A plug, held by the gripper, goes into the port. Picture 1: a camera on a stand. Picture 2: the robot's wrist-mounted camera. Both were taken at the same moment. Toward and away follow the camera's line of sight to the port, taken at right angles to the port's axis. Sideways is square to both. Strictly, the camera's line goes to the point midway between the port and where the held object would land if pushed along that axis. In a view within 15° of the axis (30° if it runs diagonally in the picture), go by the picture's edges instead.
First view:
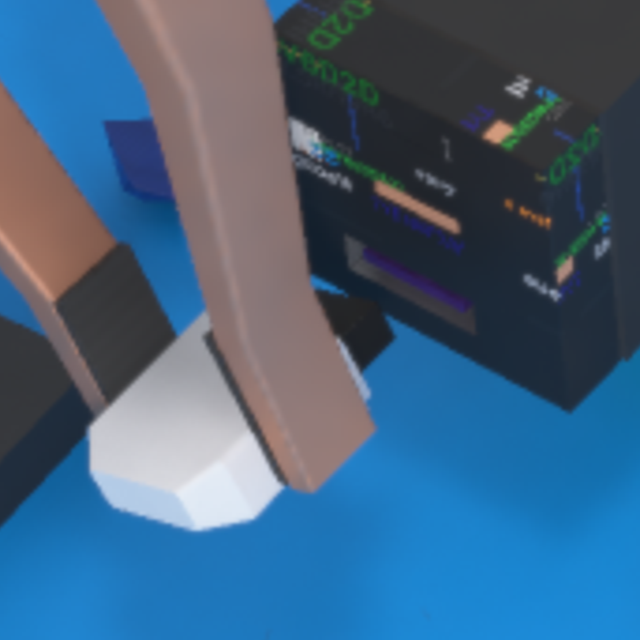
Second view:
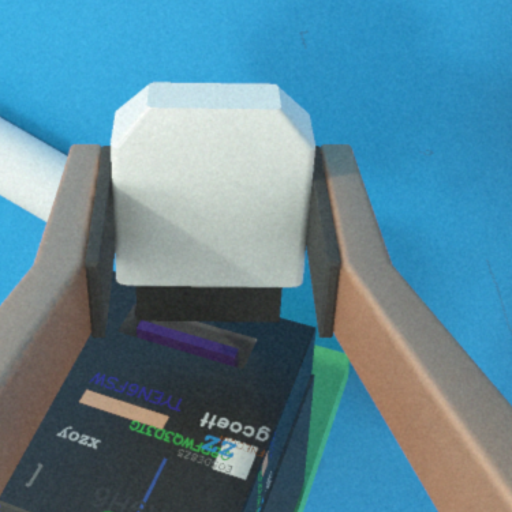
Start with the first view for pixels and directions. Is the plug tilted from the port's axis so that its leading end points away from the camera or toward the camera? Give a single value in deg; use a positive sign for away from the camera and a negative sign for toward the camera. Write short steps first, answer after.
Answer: If it were straight, the plug would be seen about 62° from end-on
It's seen about 65° from end-on
Its tail end leans 65 - 62 = 3° away from the camera, so its leading end points toward the camera
So: -3

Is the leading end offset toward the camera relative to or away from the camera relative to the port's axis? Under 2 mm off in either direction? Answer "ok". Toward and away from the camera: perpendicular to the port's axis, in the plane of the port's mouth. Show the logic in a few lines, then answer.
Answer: The first view: leading end at (332, 306), port at (410, 284)
The second view: leading end at (208, 307), port at (186, 335)
Let g be the gap along the axis, d the offset away from the first view's camera, and s the offset downward in the first view
s ≈ -6.0 mm
In the first view it looks 10.6 mm out along the axis: 0.88 g + 0.48 d = 10.6
In the second view it looks 3.8 mm across the axis (right is positive): 0.83 d - 0.56 s = 3.8
Solving: g = 11.8 mm, d = 0.5 mm
So: ok

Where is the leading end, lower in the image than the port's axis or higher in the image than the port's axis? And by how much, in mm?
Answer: Higher, 6.0 mm

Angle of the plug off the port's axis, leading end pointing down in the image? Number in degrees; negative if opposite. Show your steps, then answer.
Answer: Leading end at (332, 306)
30 mm back along its center line: (202, 439)
If it were straight, that would be at (201, 433)
The difference has a component of 5.1 px down in the image
At about 6.78 px/mm, that's 5.1 / 6.78 = 0.8 mm
Its tail end leans asin(0.8 / 30) = 2° that way, so its leading end points up in the image
So: -2

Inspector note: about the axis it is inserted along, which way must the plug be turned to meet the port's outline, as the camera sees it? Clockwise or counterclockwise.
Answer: clockwise

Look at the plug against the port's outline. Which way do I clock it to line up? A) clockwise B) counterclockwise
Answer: A
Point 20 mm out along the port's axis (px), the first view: (326, 367)
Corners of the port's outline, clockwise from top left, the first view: (344, 234), (472, 301), (476, 336), (349, 268)
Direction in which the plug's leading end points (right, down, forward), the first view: [0.54, -0.63, 0.56]
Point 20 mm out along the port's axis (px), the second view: (186, 255)
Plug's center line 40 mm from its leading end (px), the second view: (213, 114)
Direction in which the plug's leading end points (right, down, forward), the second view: [-0.02, 0.86, 0.52]
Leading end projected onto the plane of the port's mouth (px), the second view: (207, 353)
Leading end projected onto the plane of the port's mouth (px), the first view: (381, 258)

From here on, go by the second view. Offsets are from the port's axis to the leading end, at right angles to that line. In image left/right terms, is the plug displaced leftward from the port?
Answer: No

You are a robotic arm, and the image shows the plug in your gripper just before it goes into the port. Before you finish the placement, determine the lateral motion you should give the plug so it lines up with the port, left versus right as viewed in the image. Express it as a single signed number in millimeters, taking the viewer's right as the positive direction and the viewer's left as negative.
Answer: -3.9 mm
